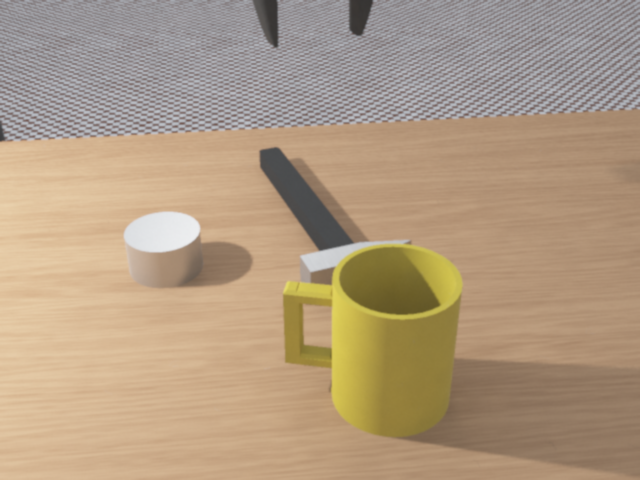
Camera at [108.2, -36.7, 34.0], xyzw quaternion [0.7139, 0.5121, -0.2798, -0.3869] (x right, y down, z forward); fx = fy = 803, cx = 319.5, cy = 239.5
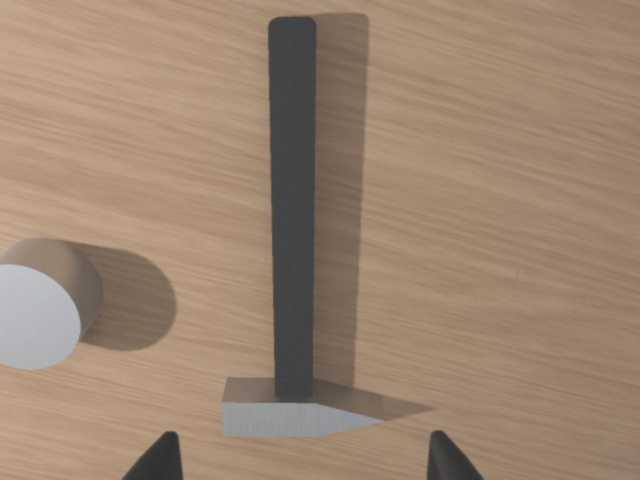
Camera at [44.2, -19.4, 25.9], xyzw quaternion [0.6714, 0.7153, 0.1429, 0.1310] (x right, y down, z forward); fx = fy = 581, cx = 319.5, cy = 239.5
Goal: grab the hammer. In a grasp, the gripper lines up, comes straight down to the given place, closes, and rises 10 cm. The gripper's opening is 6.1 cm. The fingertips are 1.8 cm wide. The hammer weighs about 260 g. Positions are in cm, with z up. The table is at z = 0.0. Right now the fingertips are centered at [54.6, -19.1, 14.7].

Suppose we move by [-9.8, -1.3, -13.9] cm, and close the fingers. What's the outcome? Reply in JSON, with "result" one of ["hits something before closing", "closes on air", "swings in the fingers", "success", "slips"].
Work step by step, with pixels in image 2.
Open fingertips: [216, 14] and [367, 15]
Their height above the table: 0.8 cm
Way in: clear.
The fingers overlap it by 0.8 cm from their tips.
Width at the pads: 1.8 cm
Once gripped, the pads press on it head-on.
Weight: about 260 g
Center of mass: [289, 386], 17.5 cm horizontally from the middle of where it's gripped
That's more twist than the pads can resist.
Answer: {"result": "swings in the fingers"}
